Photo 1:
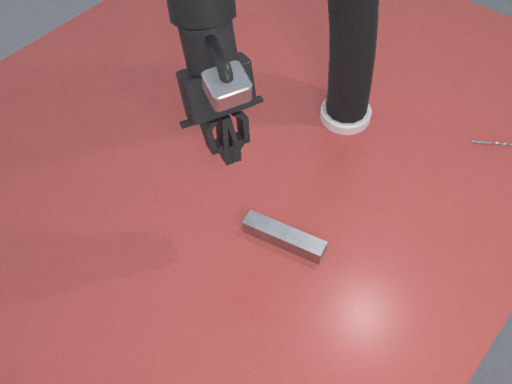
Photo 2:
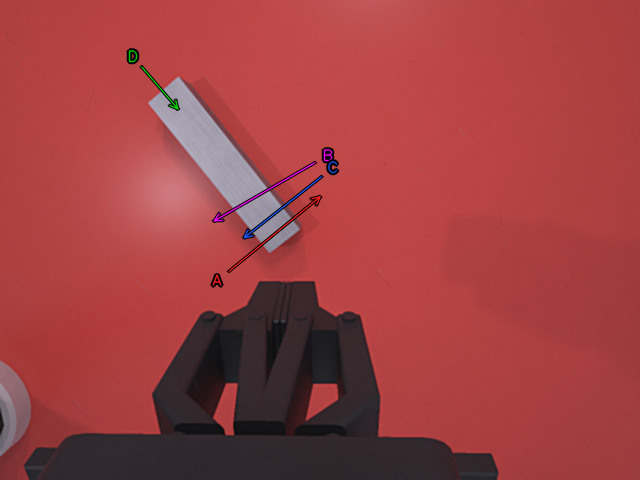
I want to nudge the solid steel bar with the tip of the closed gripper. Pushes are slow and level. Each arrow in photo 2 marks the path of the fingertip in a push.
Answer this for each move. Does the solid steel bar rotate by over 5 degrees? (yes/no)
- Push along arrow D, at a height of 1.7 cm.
no
